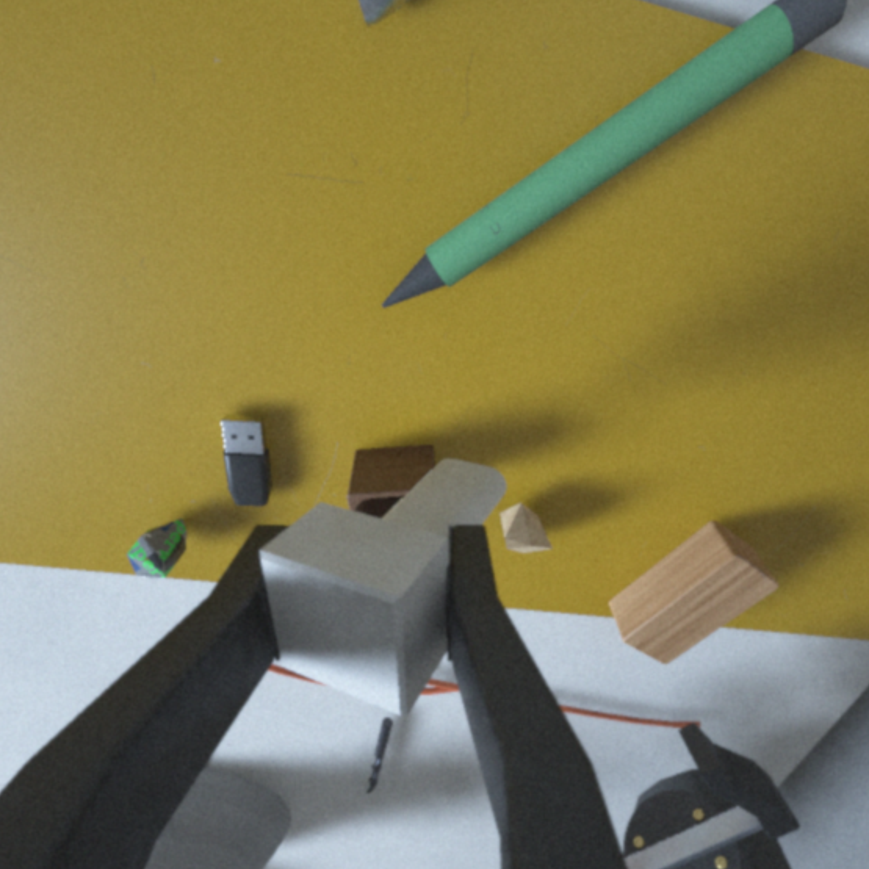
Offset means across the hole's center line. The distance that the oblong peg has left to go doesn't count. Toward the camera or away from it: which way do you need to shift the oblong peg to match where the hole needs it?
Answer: Away
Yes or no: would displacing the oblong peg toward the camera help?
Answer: No
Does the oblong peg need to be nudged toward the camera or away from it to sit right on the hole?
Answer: Away from it
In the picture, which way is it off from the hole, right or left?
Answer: right
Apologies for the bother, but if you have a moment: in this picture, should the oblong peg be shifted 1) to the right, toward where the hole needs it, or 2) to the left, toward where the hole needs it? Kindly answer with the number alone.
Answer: 2
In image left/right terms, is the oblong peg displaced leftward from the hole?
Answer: No
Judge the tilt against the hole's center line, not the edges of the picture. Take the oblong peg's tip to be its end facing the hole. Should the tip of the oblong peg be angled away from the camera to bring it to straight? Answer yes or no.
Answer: no
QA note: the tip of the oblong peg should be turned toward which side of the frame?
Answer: Left
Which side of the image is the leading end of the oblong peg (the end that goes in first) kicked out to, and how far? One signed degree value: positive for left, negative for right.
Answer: -28°
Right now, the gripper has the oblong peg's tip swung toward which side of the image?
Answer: Right
